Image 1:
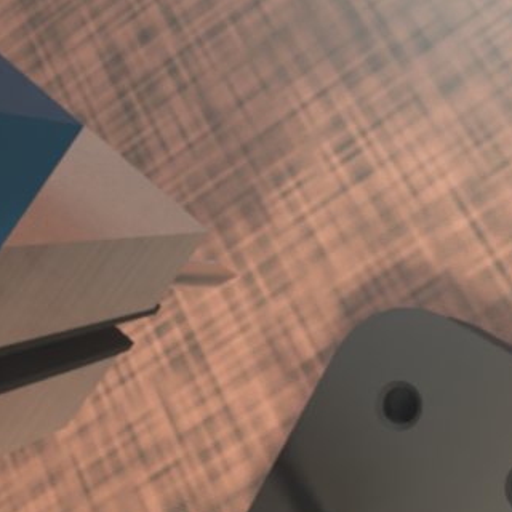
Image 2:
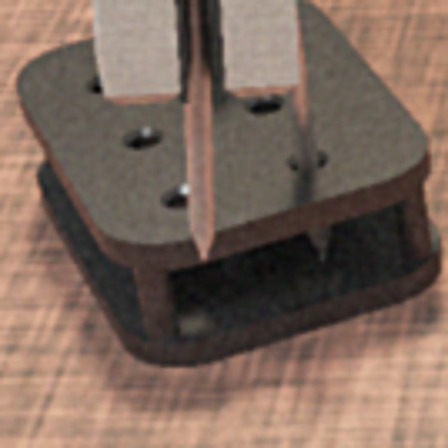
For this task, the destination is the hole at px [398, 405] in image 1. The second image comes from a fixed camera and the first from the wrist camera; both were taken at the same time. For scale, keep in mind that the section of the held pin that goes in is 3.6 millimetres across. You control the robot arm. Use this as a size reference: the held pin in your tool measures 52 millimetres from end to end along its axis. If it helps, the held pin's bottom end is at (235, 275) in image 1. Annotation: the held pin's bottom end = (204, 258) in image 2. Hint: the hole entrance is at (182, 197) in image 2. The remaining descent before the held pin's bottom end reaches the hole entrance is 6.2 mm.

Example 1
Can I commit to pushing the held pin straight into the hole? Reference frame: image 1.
No. Tilt the held pin's tail end 6° toward the top of the picture and 4° to the near side, pivoting on its tip. Shift the held pin 15 mm toward the bottom of the picture and 23 mm to the near side. Then guide it straight in.
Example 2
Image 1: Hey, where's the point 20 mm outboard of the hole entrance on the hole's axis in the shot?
(344, 414)
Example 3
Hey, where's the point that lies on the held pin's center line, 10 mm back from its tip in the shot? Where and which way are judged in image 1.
(189, 273)
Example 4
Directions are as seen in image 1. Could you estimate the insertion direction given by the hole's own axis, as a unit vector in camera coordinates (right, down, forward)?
[0.25, 0.18, 0.95]
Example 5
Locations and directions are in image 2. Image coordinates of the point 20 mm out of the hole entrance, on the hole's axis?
(160, 81)
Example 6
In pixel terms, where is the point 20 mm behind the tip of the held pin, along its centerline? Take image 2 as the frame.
(199, 133)
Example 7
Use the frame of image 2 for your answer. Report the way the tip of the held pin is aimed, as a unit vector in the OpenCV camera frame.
[-0.08, 0.85, 0.52]
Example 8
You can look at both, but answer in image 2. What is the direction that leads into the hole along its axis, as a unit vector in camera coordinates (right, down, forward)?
[0.03, 0.83, 0.55]
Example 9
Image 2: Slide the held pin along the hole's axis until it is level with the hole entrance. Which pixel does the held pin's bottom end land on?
(211, 294)
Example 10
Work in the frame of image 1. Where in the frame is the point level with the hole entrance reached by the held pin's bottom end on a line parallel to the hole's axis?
(257, 280)
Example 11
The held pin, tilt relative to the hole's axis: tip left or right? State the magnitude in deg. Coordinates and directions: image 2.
left, 7°
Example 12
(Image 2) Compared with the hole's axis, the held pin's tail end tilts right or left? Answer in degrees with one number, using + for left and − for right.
-7
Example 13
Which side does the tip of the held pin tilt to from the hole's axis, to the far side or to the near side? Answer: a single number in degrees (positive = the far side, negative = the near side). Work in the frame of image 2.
0
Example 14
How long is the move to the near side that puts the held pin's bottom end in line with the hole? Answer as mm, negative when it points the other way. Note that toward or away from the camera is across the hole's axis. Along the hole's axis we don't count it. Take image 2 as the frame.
-27
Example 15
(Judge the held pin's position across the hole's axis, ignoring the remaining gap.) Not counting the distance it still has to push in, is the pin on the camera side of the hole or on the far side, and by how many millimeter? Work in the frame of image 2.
On the camera side, 27 mm.
